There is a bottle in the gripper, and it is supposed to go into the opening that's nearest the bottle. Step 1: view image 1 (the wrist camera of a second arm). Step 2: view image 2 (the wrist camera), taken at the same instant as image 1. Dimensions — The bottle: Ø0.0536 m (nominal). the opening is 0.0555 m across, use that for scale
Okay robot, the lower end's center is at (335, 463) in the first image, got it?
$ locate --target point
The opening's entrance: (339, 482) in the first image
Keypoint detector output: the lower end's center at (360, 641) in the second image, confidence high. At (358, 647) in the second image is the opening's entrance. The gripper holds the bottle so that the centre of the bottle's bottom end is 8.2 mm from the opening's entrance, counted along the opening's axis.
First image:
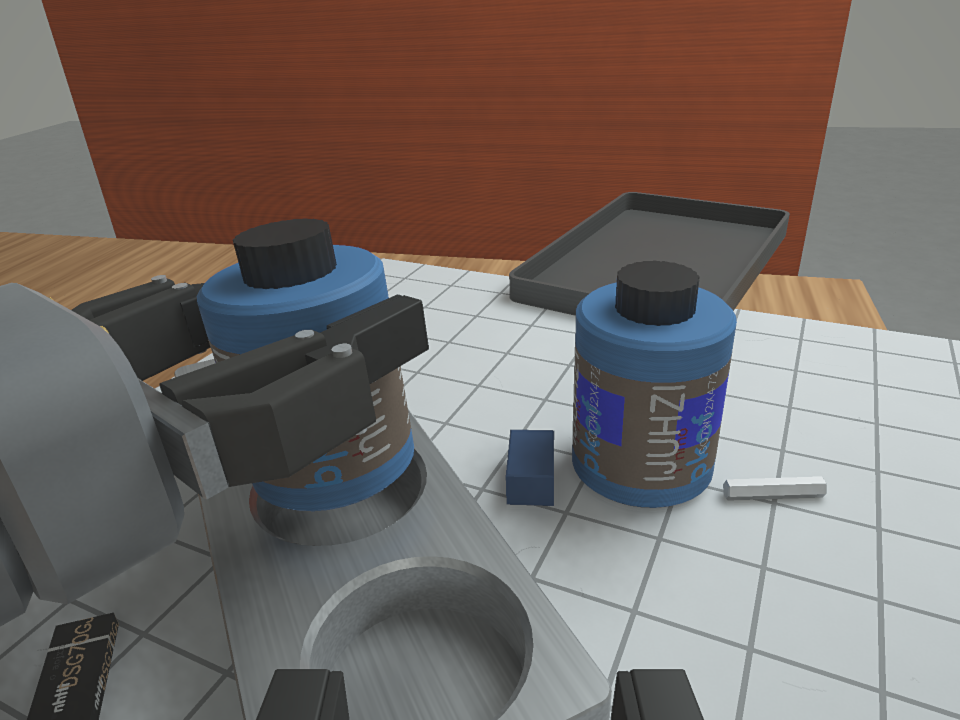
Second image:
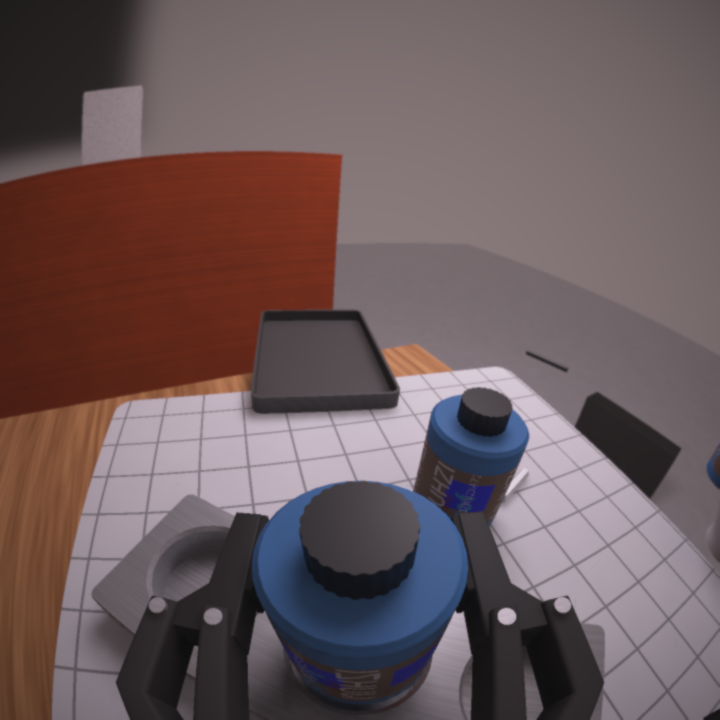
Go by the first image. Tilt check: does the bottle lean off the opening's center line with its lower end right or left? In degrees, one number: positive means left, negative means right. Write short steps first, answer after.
Lower end at (335, 463)
50 mm back along its center line: (303, 326)
If it were straight, that would be at (310, 329)
The difference has a component of 6.9 px left
At about 3.43 px/mm, that's 6.9 / 3.43 = 2.0 mm
Its top leans asin(2.0 / 50) = 2° that way, so its lower end points right
Answer: -2

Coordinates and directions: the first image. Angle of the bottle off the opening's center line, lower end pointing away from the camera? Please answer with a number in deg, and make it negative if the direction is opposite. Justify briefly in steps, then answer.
If it were straight, the bottle would be seen about 54° from end-on
It's seen about 57° from end-on
Its top leans 57 - 54 = 3° away from the camera, so its lower end points toward the camera
Answer: -3

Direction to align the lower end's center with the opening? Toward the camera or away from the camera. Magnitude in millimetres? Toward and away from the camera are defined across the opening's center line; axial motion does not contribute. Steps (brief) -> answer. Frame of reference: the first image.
The first image: lower end at (335, 463), opening at (339, 482)
The second image: lower end at (360, 641), opening at (358, 647)
Let g be the gap along the axis, d the offset away from the first image's camera, and s the offset to the right in the first image
s ≈ -0.2 mm
In the first image it looks 6.4 mm out along the axis: 0.79 g + 0.62 d = 6.4
In the second image it looks 0.0 mm across the axis (right is positive): -0.95 d + 0.33 s = 0.0
Solving: g = 8.2 mm, d = -0.1 mm
Answer: away, 0.1 mm
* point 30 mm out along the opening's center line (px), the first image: (325, 408)
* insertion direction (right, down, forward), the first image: [0.04, 0.87, 0.49]
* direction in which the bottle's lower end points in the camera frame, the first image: [0.10, 0.89, 0.45]
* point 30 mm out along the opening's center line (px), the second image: (365, 620)
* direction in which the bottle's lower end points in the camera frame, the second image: [0.00, 0.88, 0.47]
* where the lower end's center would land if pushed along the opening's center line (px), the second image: (358, 647)
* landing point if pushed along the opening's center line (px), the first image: (338, 482)

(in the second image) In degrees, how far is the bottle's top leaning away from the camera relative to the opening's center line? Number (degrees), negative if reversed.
-1

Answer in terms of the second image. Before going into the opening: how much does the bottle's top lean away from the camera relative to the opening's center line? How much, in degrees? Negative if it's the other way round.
-1
